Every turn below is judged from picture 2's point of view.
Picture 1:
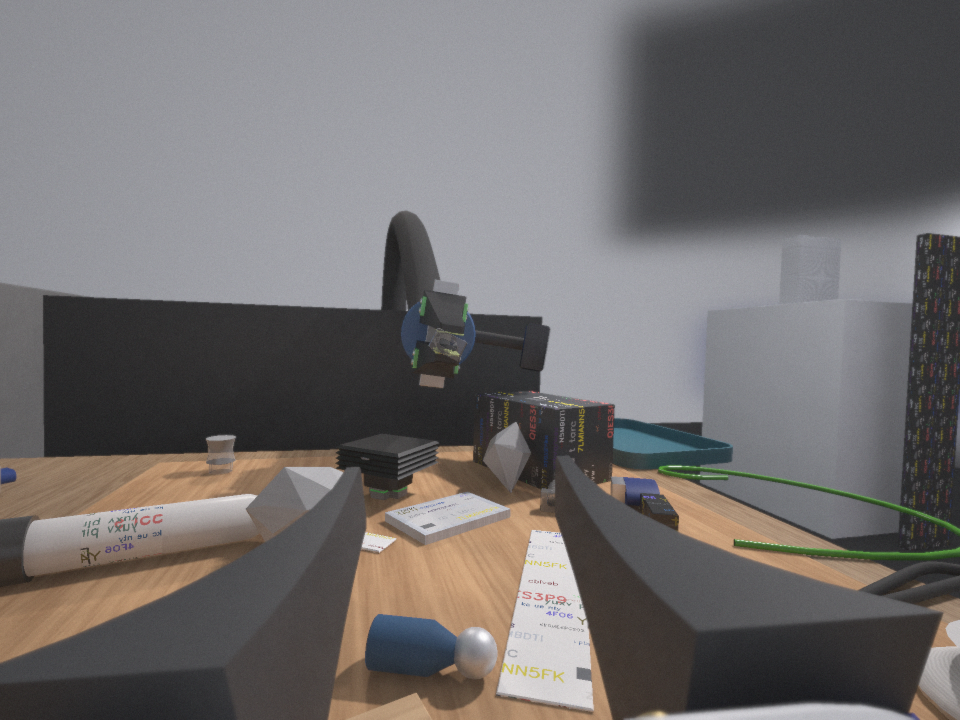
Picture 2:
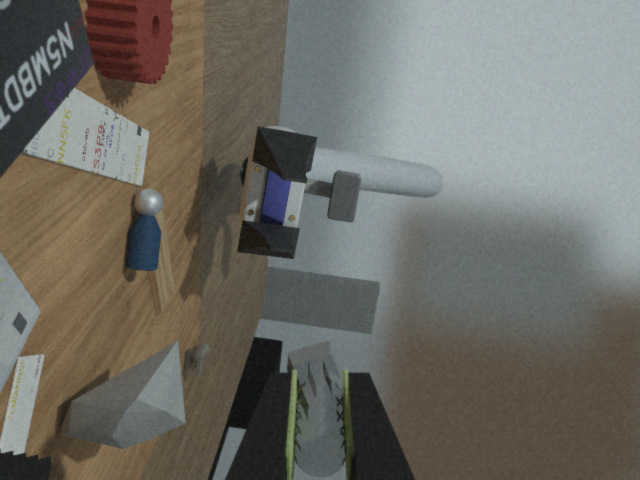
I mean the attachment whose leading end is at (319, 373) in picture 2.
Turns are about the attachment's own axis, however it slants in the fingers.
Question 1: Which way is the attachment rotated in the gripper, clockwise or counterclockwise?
counterclockwise
